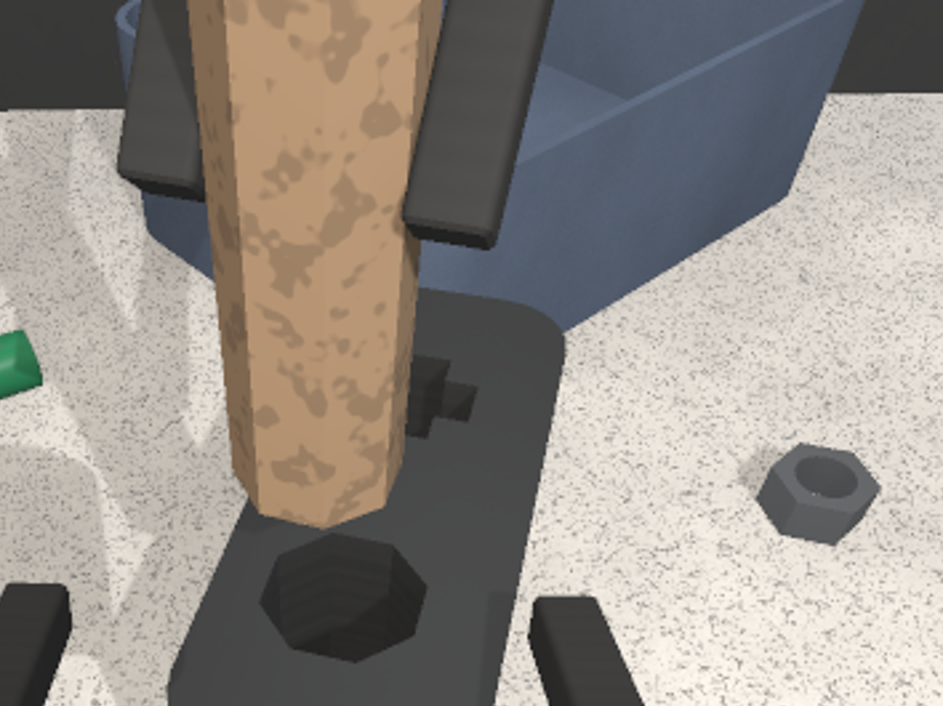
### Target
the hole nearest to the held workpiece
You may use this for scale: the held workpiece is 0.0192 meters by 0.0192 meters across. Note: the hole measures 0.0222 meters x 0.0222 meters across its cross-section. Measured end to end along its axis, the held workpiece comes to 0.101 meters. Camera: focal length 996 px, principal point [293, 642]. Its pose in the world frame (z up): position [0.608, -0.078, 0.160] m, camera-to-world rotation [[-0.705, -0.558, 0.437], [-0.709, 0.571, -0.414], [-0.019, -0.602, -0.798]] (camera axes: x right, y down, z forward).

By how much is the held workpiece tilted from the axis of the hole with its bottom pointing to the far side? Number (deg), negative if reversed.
0
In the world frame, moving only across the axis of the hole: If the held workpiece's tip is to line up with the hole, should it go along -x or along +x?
-x
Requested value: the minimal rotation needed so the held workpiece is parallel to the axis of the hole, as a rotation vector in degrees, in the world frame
[0, 0, 0]
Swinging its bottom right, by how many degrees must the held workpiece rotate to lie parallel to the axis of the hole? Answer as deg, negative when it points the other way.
0
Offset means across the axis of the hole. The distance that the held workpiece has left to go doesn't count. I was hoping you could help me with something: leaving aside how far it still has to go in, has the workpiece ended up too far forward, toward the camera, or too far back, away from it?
back
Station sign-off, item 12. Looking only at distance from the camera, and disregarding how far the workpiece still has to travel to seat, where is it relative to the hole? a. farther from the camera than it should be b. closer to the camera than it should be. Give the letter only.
a
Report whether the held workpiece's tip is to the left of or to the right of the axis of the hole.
Left
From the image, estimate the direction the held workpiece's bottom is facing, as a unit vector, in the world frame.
[0.00, 0.00, -1.00]
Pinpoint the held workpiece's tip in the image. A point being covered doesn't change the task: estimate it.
[317, 474]
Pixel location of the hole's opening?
[343, 594]
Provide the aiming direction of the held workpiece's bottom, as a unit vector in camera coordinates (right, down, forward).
[0.02, 0.60, 0.80]
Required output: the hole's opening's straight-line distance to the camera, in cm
14.0 cm
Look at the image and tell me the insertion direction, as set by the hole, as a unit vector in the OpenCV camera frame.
[0.02, 0.60, 0.80]
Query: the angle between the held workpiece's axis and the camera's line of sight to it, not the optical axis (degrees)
47°
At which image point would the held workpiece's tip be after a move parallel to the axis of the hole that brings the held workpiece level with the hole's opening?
[317, 589]
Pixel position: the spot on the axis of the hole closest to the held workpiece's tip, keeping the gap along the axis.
[347, 479]
